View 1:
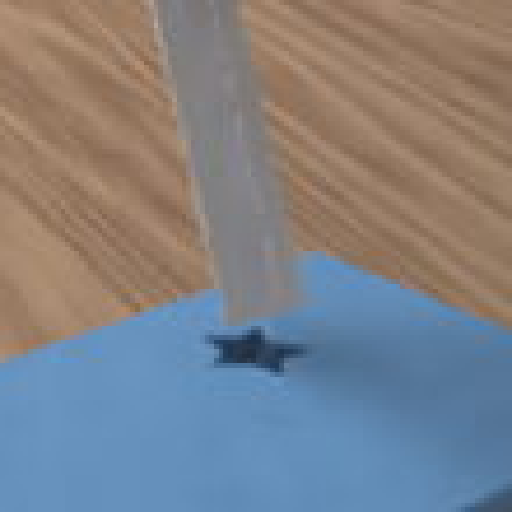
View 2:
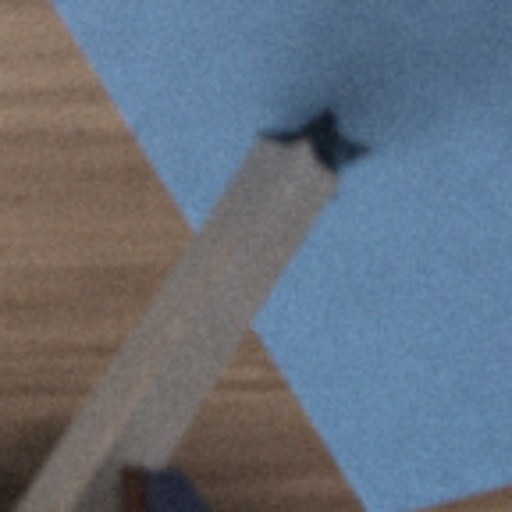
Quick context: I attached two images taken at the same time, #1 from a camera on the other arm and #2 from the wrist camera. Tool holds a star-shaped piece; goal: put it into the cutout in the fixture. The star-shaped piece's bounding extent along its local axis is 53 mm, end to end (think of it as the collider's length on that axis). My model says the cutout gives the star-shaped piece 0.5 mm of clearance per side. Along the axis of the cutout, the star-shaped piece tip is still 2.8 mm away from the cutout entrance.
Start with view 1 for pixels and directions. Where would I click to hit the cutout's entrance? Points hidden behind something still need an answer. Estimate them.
(254, 350)
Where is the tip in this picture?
(261, 316)
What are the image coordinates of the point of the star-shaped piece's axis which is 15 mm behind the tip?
(226, 162)
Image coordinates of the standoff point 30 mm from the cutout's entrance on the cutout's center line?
(299, 31)
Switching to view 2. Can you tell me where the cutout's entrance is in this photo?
(314, 155)
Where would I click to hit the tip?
(297, 167)
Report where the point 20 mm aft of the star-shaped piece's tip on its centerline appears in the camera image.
(190, 335)
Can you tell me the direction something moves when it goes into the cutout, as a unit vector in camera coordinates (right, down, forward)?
[0.08, -0.75, 0.65]
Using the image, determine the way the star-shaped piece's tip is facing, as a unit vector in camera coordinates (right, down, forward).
[0.50, -0.77, 0.39]
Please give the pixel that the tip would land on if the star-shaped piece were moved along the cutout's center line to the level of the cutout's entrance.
(297, 147)
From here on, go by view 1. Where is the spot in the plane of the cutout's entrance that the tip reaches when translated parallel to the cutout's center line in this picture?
(257, 342)
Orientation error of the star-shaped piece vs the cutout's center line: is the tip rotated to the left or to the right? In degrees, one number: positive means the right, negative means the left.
21
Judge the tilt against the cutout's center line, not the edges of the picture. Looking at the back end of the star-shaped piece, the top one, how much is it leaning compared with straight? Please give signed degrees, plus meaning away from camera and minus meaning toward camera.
+20°
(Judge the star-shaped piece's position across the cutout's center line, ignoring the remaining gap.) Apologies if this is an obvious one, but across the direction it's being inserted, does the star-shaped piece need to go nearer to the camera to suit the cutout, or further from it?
nearer
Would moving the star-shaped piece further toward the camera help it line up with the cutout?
Yes
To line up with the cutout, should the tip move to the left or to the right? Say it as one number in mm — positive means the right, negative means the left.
0
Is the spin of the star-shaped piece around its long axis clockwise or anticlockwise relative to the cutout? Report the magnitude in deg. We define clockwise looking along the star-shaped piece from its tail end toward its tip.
2 degrees clockwise
